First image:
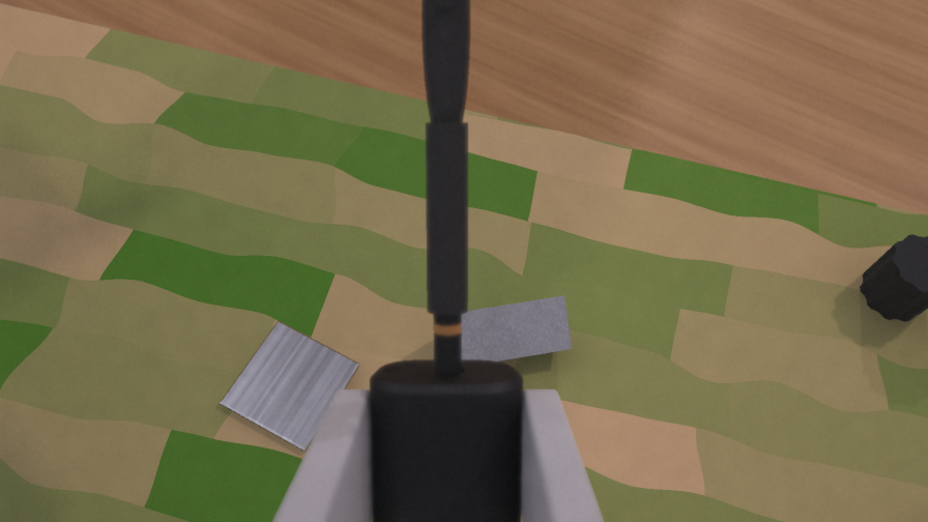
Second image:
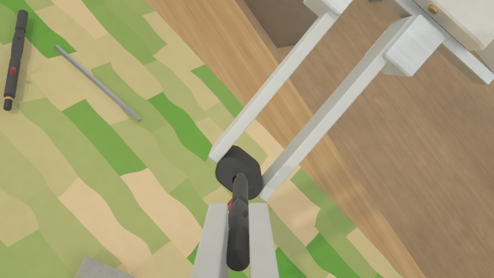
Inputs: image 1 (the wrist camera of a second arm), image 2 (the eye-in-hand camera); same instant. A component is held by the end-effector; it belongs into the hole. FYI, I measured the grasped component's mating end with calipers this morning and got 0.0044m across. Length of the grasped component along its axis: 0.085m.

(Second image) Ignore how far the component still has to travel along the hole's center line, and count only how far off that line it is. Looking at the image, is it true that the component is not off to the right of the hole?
No

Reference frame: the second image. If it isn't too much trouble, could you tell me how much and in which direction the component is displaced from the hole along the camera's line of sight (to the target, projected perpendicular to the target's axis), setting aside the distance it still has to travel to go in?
2.0 mm toward the camera

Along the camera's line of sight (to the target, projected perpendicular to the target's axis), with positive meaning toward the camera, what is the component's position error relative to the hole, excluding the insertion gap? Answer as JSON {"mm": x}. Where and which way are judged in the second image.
{"mm": 2.0}

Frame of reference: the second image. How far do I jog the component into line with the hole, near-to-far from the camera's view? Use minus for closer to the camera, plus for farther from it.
+2.0 mm
